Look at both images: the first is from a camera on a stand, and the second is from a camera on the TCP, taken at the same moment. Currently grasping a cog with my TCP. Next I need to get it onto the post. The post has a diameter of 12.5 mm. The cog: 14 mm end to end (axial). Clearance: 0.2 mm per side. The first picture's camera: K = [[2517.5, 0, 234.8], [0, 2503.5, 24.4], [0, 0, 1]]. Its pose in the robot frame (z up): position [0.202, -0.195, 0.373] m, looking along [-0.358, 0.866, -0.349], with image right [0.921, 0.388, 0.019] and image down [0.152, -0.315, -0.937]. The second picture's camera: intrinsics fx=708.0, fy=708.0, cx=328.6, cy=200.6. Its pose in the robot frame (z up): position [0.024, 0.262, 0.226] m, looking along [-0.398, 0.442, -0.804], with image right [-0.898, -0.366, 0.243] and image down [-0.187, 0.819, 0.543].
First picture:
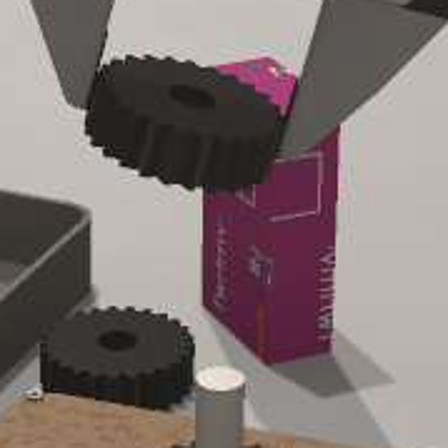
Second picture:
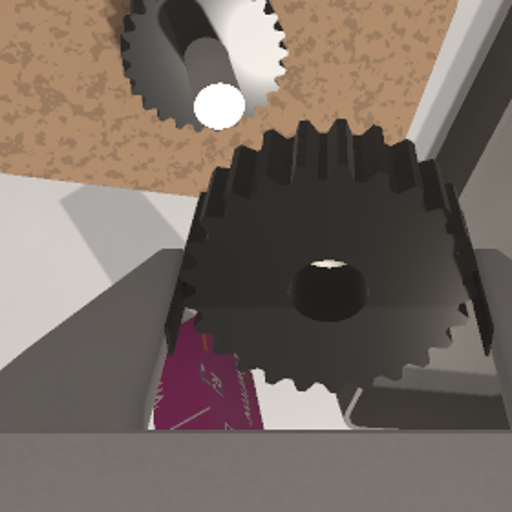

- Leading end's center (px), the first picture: (177, 147)
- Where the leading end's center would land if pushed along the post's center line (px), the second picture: (264, 84)
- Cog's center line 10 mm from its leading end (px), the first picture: (187, 111)
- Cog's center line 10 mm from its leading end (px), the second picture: (328, 275)
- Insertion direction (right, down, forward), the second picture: [-0.24, -0.54, 0.80]
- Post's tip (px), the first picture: (220, 378)
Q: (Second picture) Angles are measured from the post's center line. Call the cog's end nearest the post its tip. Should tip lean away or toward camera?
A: toward
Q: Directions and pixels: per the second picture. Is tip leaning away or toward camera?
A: away
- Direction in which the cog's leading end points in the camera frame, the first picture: [-0.26, 0.90, 0.34]
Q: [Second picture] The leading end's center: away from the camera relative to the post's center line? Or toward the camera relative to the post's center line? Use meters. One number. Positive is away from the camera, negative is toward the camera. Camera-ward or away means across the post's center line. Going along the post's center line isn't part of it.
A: -0.002
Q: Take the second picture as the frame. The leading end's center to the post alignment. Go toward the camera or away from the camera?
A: Away
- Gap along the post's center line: 0.066 m
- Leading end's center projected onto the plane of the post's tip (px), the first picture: (174, 386)
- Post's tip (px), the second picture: (219, 106)
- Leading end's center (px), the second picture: (328, 238)
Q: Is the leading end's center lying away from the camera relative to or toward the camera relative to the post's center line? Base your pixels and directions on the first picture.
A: Toward
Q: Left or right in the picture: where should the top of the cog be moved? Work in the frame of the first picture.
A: Left
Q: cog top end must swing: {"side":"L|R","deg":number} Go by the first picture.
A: {"side":"L","deg":14}
